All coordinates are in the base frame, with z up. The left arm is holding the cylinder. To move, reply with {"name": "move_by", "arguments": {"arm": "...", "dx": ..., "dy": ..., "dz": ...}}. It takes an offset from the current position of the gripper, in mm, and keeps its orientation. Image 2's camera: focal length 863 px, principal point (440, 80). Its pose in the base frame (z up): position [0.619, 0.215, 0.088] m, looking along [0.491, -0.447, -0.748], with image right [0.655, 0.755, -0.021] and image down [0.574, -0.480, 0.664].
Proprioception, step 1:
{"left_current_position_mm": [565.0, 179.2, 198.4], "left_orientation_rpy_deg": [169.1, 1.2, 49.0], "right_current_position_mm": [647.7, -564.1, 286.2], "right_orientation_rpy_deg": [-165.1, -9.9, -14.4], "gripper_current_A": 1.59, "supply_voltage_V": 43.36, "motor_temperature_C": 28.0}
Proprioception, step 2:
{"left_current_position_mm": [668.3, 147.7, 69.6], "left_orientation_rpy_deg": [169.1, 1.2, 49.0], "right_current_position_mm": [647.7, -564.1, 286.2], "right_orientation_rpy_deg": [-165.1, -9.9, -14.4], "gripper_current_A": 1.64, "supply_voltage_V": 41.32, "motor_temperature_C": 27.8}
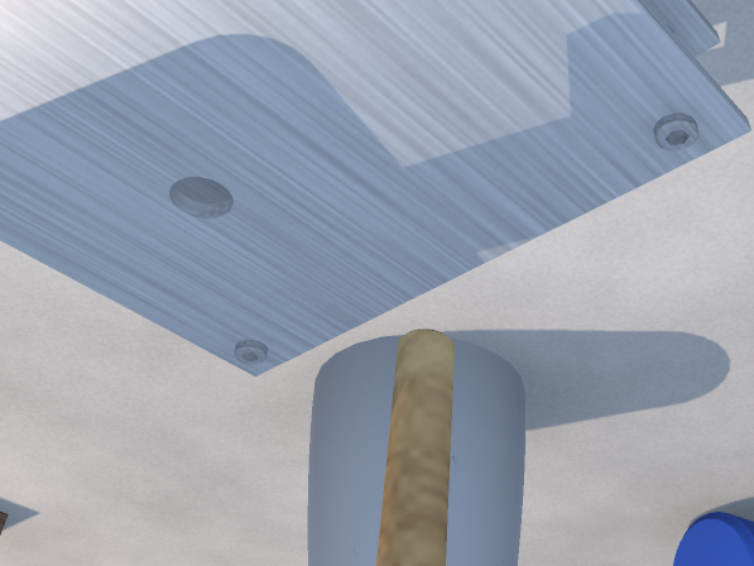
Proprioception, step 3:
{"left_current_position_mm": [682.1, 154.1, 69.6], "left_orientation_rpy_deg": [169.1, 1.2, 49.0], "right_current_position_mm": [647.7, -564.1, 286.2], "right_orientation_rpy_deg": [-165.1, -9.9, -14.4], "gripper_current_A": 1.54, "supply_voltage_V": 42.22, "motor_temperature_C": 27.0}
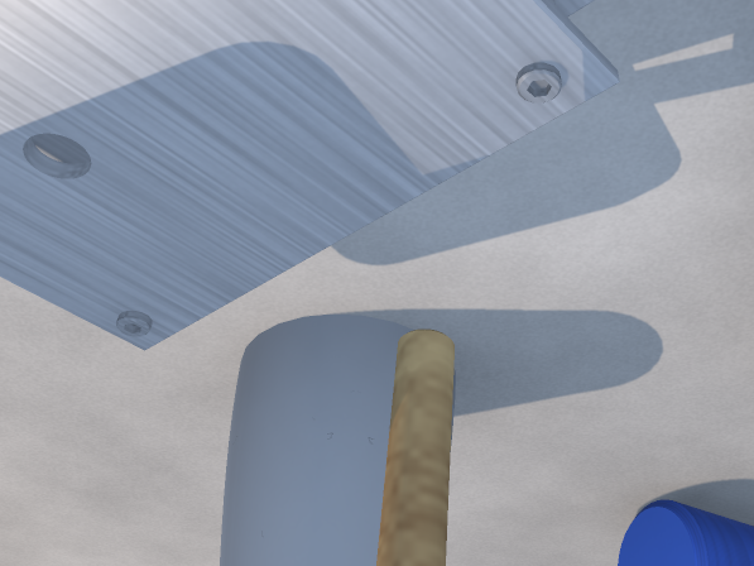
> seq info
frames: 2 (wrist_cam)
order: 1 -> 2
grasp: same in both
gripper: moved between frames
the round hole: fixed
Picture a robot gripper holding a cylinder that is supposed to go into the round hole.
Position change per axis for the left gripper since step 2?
[13.8, 6.4, 0.0]

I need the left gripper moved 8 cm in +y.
{"name": "move_by", "arguments": {"arm": "left", "dx": 0.0, "dy": 80.0, "dz": 0.0}}
